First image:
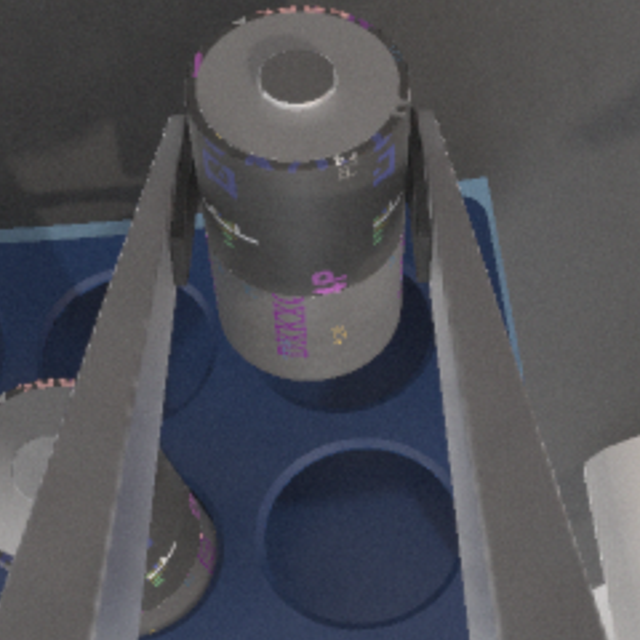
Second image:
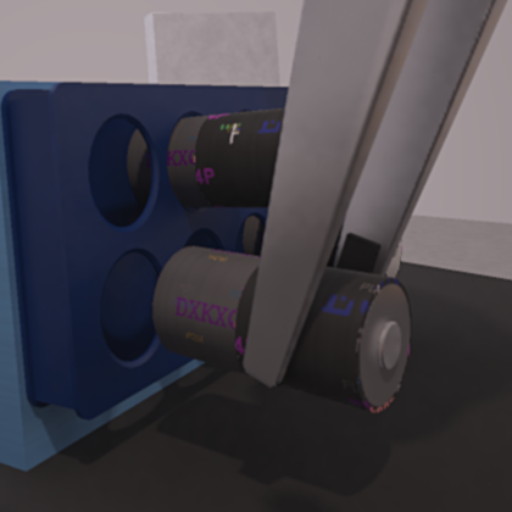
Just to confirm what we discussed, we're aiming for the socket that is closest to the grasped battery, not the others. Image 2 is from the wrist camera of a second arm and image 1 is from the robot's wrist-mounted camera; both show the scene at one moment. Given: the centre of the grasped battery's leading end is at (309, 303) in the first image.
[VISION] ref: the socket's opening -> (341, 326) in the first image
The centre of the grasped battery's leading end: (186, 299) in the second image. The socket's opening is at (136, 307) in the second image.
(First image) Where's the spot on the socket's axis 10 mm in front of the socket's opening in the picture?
(335, 303)
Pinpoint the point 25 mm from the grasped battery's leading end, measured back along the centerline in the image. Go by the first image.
(305, 225)
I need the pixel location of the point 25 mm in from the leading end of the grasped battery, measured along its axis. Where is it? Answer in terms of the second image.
(257, 315)
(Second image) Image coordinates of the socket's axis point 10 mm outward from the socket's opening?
(162, 310)
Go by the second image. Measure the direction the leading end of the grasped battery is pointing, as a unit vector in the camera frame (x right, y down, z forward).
[-0.70, -0.05, 0.71]
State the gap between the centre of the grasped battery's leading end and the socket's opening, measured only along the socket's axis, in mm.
16
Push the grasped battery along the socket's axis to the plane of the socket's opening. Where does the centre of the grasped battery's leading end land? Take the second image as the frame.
(143, 295)
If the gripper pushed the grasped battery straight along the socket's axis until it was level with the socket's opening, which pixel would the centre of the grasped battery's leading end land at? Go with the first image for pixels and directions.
(321, 341)
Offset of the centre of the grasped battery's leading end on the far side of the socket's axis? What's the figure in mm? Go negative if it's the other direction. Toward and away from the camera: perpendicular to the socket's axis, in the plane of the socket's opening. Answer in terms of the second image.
3
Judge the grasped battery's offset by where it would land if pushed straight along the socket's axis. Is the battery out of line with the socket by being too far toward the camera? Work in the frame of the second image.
No
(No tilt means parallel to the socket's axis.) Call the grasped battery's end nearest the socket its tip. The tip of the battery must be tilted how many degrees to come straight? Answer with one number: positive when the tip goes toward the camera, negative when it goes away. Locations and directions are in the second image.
+5°
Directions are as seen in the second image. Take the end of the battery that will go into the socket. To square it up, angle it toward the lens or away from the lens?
Toward the lens
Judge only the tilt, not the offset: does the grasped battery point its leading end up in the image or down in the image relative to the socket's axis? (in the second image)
Up
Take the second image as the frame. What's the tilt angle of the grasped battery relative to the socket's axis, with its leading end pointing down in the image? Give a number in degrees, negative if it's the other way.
-6
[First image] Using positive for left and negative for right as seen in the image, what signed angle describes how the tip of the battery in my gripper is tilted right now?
7°
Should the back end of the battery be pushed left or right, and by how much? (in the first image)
Left, 7°
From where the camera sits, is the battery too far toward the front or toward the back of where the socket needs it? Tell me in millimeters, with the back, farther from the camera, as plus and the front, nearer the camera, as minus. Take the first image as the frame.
-2 mm
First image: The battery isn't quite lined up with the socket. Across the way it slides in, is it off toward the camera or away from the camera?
toward
